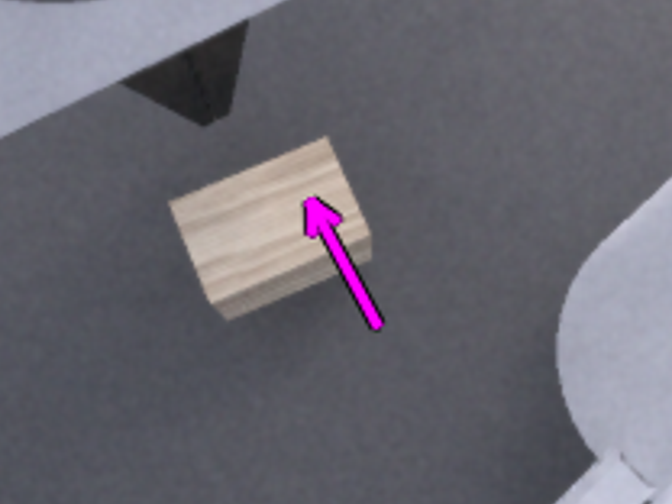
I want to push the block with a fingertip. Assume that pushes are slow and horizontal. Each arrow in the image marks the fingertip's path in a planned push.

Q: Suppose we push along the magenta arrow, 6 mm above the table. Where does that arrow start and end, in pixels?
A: From (376, 324) to (311, 203)

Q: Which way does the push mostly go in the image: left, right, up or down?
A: up

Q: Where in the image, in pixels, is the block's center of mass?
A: (275, 232)

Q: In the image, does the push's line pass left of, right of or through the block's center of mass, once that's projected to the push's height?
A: Right of it

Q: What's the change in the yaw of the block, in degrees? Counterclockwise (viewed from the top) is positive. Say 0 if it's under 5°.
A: 36
